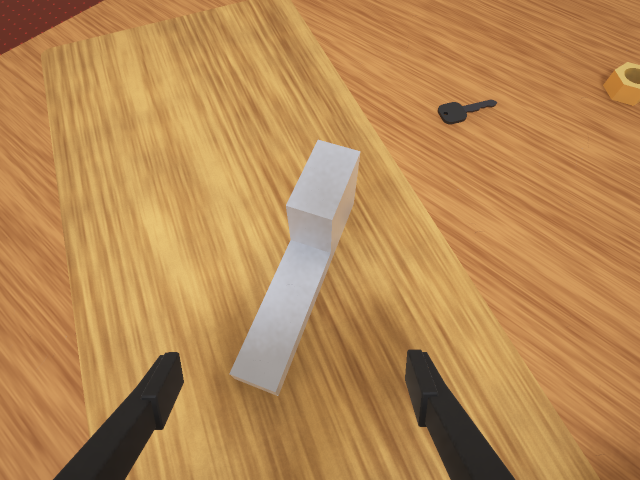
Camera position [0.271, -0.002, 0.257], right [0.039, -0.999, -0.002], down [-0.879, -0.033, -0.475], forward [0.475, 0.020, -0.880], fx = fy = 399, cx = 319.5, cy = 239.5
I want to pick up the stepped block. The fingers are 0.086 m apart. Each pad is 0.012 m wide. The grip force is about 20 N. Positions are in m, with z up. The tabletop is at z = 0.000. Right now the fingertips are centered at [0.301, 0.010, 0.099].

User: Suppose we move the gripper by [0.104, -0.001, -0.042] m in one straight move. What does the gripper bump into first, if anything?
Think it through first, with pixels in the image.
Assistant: Path of the gripper's tip: [294, 366] to [311, 202]
Height above the table: 0.099 m to 0.057 m
Nothing is in the way.
Answer: Nothing

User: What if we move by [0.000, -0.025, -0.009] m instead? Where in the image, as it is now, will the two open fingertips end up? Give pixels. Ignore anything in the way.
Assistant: [249, 373] and [462, 371]

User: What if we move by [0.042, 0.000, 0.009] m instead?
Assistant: [196, 257] and [403, 255]

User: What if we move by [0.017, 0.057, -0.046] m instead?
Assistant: [105, 346] and [274, 344]

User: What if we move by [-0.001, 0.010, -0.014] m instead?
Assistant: [168, 375] and [376, 373]

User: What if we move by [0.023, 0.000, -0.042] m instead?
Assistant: [216, 337] and [387, 335]

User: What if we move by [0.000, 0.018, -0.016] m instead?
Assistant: [149, 372] and [354, 370]

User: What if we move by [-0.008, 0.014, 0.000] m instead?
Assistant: [141, 387] and [370, 385]

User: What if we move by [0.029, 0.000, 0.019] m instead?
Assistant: [181, 278] and [410, 276]
